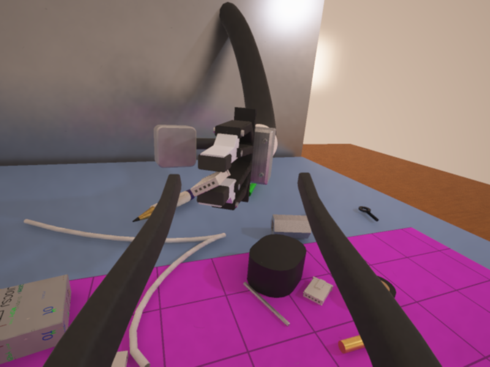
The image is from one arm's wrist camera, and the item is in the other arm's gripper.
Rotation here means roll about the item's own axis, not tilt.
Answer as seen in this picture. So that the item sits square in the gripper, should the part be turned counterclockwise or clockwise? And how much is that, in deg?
31.8° clockwise
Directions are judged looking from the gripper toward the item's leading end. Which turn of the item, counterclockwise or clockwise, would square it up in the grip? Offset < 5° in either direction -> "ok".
counterclockwise
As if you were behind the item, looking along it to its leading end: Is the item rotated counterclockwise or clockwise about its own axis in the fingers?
clockwise
